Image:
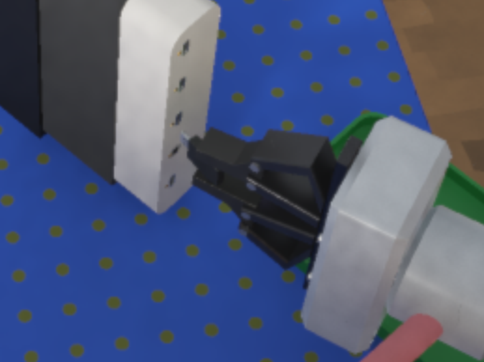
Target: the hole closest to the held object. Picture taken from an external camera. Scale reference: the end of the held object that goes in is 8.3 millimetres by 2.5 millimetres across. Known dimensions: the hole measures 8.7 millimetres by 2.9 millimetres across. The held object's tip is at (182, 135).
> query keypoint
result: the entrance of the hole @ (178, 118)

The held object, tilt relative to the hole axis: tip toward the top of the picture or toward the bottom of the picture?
up
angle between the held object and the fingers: 24°
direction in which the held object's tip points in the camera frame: [-0.59, -0.62, 0.52]
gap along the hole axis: 7.6 mm
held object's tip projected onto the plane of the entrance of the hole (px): (170, 126)
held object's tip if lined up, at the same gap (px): (190, 127)
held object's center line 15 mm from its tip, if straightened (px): (206, 154)
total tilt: 11°
